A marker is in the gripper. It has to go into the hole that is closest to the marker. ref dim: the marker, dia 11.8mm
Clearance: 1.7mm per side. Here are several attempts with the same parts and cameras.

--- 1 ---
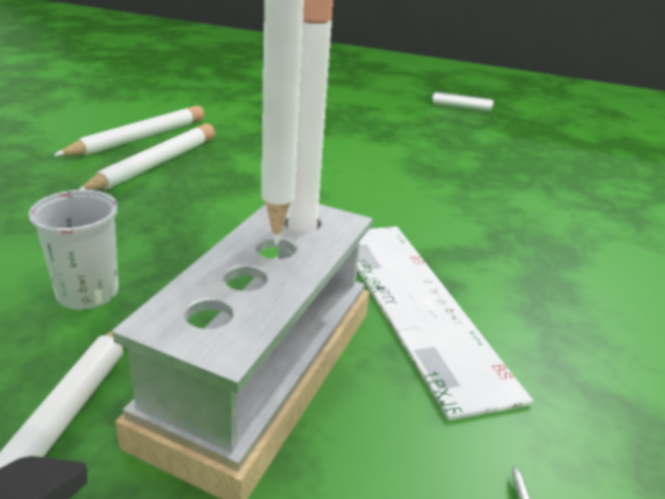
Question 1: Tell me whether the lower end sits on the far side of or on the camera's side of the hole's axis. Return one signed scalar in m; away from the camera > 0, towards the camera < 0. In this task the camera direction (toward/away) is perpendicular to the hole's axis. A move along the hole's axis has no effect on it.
0.0000
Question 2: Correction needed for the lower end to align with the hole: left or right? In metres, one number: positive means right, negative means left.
0.0000
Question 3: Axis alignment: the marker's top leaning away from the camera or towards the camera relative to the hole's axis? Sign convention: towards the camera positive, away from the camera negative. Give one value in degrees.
0
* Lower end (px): [276, 243]
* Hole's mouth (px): [276, 247]

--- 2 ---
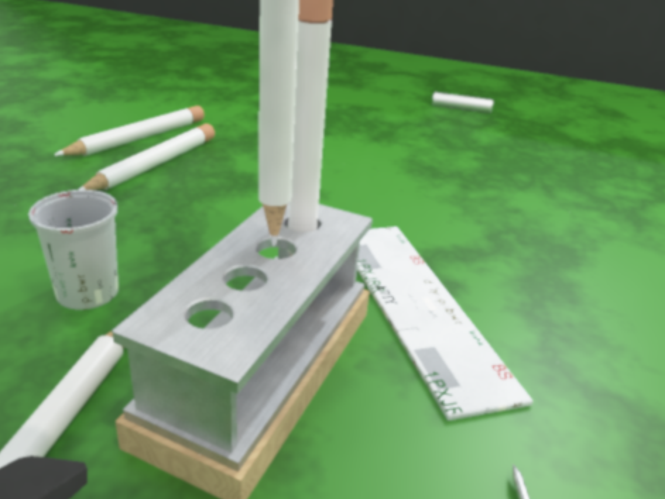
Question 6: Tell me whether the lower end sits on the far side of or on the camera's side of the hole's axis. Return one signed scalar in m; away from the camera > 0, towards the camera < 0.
0.0013
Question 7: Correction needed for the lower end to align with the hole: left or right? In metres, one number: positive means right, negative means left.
0.0010
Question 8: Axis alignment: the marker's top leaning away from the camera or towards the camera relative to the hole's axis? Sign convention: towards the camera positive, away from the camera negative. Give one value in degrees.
0
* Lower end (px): [273, 245]
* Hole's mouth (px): [276, 247]

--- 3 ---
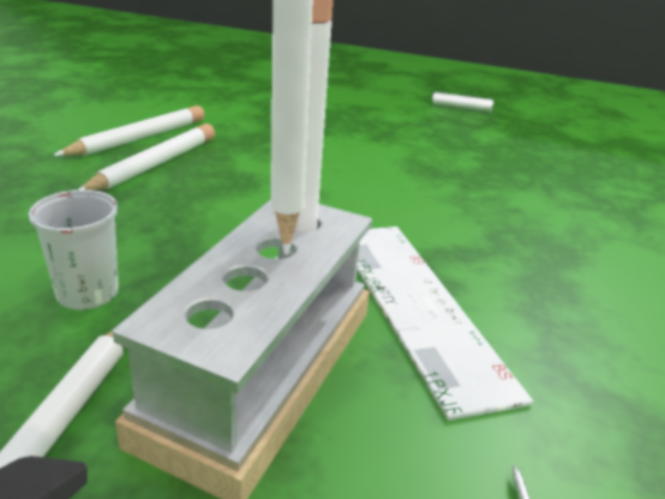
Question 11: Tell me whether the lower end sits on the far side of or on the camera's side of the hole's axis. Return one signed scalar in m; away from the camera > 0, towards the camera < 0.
-0.0043
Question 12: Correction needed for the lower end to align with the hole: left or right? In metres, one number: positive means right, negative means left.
-0.0037
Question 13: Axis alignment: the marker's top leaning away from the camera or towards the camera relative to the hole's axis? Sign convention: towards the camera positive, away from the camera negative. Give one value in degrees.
-1
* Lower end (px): [286, 253]
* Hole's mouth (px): [276, 247]

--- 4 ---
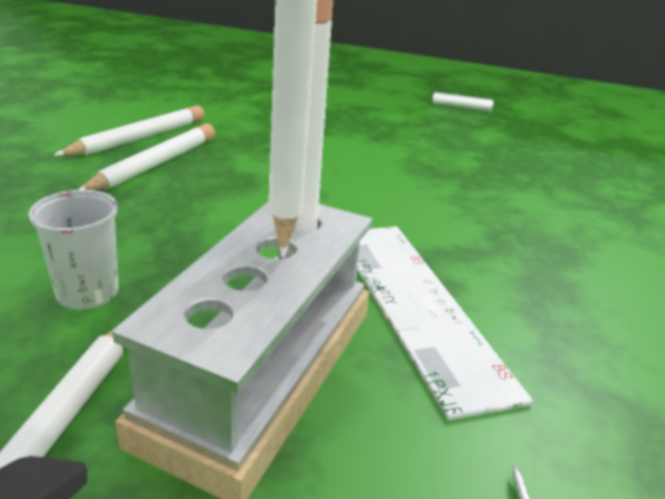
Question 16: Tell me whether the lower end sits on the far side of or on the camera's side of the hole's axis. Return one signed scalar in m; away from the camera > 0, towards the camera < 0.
-0.0066
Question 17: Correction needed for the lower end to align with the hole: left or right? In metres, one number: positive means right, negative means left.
-0.0026
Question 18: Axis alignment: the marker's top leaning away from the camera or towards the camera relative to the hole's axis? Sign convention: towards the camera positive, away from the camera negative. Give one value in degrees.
2
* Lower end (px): [283, 256]
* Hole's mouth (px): [276, 247]
